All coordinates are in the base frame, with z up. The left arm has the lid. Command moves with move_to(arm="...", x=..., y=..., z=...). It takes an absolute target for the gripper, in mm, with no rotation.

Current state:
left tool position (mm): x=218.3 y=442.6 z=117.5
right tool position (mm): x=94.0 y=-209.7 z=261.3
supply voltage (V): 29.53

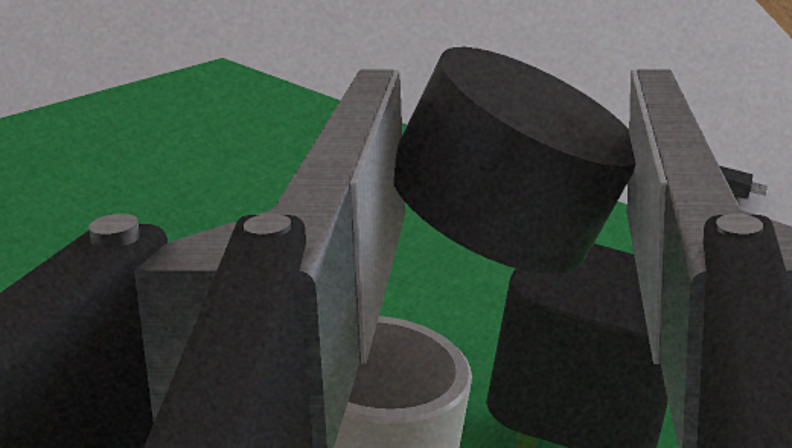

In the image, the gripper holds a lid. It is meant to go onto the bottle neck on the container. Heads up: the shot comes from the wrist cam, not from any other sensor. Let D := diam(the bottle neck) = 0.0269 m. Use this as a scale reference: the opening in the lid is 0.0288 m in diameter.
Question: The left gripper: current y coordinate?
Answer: 442.6 mm
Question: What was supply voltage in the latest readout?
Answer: 29.53 V
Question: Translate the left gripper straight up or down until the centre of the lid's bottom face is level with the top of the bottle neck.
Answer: move_to(arm="left", x=218.3, y=442.6, z=96.2)
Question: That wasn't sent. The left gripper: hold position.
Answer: move_to(arm="left", x=218.3, y=442.6, z=117.5)
